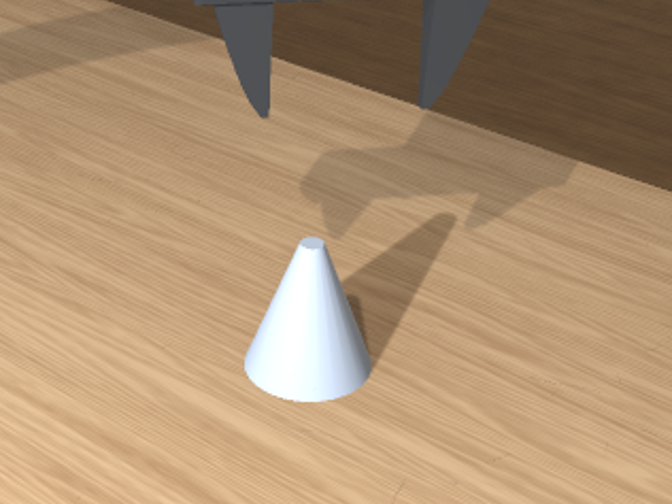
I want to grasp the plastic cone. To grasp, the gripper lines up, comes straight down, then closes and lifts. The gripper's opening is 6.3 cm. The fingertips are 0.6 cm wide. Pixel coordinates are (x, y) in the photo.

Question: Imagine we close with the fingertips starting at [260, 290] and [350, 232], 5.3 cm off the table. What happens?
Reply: It's held firmly, and lifts cleanly.
